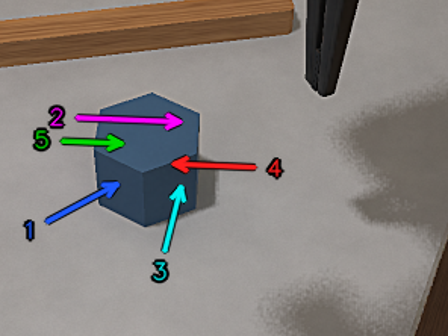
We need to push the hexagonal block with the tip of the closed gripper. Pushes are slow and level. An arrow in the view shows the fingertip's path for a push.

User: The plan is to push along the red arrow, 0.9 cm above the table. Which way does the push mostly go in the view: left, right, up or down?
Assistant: left

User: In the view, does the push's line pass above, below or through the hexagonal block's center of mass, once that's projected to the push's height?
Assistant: Above it

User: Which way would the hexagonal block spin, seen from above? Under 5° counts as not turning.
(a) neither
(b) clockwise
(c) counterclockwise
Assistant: c
